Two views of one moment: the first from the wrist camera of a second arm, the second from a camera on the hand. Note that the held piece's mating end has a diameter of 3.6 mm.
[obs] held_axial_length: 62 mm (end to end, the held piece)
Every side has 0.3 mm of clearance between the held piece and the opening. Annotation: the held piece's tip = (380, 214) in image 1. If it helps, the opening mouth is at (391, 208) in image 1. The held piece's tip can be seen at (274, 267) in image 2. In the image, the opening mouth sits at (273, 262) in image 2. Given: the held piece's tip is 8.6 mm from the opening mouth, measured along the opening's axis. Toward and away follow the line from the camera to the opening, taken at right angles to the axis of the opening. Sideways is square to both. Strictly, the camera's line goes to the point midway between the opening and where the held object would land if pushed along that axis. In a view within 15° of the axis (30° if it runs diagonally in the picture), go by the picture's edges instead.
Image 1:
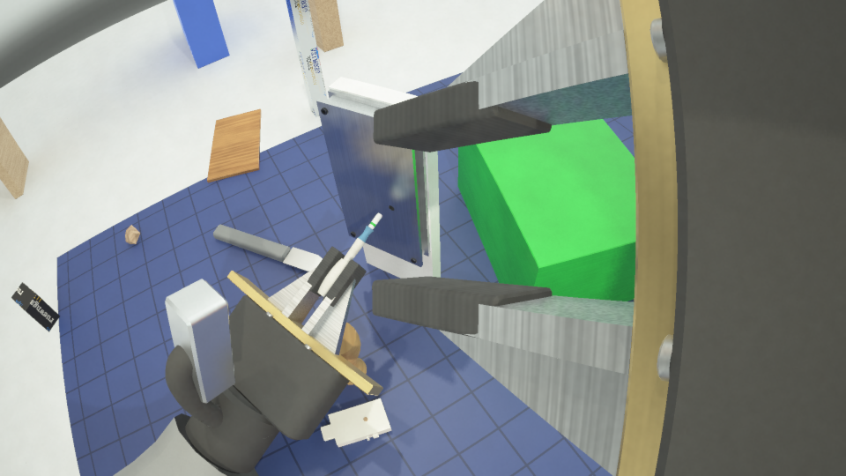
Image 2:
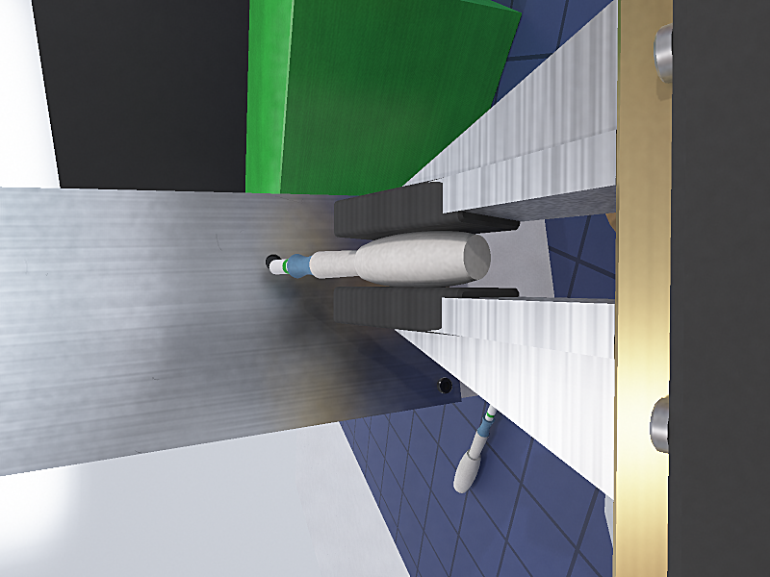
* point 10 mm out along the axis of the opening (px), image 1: (383, 218)
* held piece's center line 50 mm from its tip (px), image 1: (333, 279)
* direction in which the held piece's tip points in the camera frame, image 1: [0.56, -0.81, 0.18]
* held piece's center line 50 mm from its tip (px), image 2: (420, 260)
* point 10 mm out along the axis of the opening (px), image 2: (279, 255)
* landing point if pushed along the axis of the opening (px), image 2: (269, 272)
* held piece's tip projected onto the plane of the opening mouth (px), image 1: (387, 205)
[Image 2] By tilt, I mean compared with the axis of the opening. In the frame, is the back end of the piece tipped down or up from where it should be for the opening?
down
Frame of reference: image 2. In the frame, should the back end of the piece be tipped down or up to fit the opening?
up
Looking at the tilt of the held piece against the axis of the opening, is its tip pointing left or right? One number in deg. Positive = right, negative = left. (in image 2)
-20.8
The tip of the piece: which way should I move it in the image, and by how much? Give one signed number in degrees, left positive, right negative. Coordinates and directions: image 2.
-20.8°
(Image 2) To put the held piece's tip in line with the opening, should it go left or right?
right
